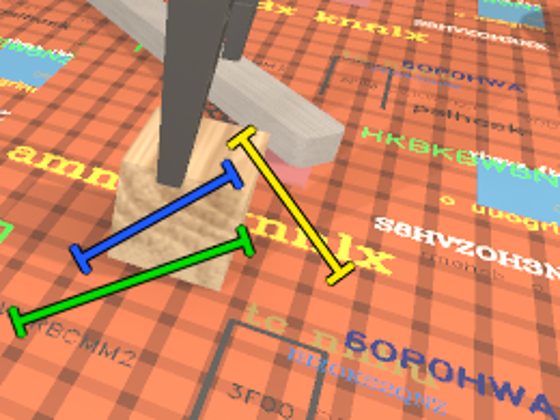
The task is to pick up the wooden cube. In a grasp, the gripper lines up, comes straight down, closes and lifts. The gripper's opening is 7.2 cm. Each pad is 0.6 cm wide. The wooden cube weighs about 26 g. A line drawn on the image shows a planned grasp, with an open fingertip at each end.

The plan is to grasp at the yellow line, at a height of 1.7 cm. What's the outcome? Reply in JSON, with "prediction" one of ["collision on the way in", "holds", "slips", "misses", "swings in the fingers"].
{"prediction": "misses"}
